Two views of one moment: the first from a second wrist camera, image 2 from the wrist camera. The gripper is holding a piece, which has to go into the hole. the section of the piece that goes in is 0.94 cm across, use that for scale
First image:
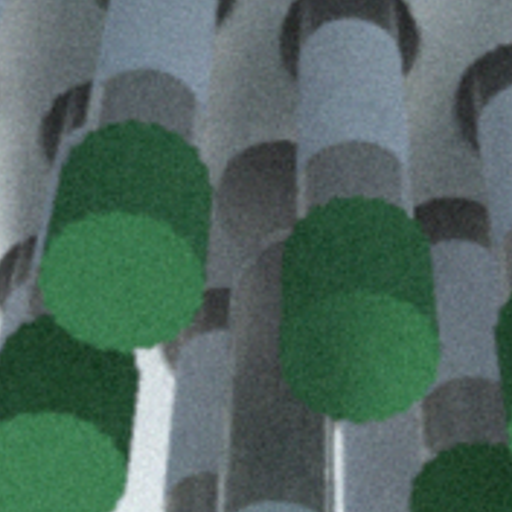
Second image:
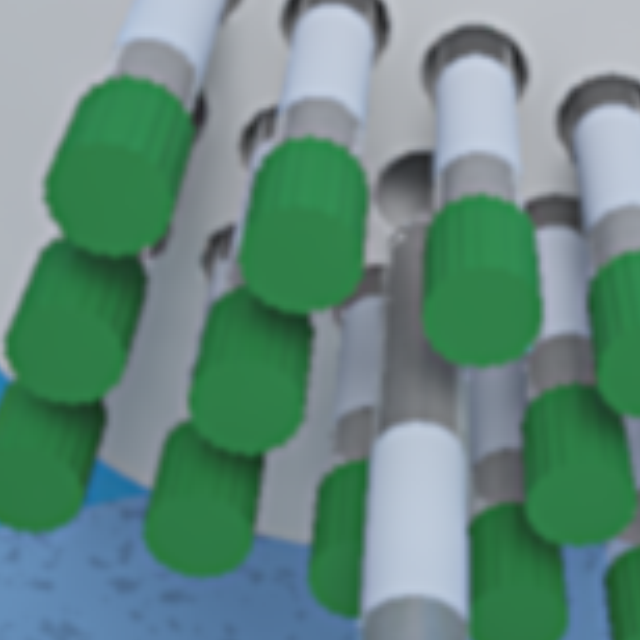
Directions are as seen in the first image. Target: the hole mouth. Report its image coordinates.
[283, 201]
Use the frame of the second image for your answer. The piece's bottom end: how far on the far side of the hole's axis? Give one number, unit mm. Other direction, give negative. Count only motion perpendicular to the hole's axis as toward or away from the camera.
-0.5
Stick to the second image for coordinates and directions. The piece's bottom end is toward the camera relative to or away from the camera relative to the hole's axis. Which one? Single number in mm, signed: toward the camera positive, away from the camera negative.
0.5
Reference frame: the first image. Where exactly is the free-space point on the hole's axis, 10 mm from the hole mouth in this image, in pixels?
[282, 253]
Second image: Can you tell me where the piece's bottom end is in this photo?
[423, 219]
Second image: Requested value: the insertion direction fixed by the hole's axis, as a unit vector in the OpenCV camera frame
[-0.01, -0.58, 0.82]
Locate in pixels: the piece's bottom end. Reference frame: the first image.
[282, 239]
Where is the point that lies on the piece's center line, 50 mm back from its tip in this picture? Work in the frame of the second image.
[417, 478]
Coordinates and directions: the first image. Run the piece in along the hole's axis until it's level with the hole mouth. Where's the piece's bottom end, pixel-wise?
[283, 205]
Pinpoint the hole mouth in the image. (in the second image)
[424, 197]
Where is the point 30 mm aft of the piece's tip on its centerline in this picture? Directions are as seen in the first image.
[278, 419]
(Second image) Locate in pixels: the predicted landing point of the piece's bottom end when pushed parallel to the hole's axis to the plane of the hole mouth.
[424, 193]
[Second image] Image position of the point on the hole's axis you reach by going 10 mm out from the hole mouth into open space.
[423, 237]
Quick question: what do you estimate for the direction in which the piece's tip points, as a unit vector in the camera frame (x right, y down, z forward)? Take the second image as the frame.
[-0.01, -0.58, 0.81]
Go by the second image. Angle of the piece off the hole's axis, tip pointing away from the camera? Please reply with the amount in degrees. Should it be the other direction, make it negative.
0
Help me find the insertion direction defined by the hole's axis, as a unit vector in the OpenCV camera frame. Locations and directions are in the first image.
[-0.01, -0.58, 0.82]
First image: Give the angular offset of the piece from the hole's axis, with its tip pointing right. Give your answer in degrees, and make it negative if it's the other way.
0
